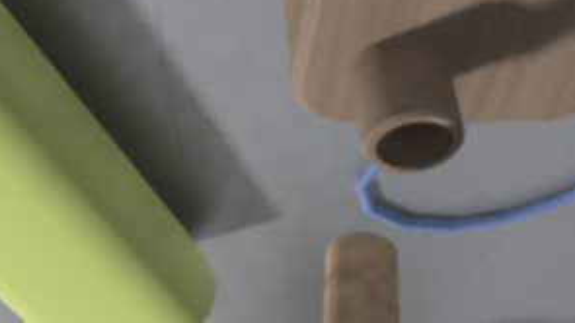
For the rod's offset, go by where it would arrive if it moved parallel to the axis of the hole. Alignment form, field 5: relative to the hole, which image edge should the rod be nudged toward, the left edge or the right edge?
Right edge
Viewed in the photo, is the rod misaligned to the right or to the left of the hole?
Left
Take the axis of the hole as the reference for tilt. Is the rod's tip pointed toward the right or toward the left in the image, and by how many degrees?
Toward the right, 6°
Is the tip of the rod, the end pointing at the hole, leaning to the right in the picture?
Yes
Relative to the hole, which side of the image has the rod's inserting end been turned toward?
Right
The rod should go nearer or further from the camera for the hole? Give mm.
Nearer, 5.4 mm.
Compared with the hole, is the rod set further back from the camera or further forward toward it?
Further back
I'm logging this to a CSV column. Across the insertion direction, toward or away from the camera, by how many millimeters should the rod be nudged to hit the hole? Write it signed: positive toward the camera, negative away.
5.4
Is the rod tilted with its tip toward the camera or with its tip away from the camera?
It's tilted 11° with its tip away from the camera.
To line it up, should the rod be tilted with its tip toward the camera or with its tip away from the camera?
Tilt it 11° with its tip toward the camera.
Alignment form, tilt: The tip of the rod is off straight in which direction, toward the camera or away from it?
The tip is off straight by 11° away from the camera.
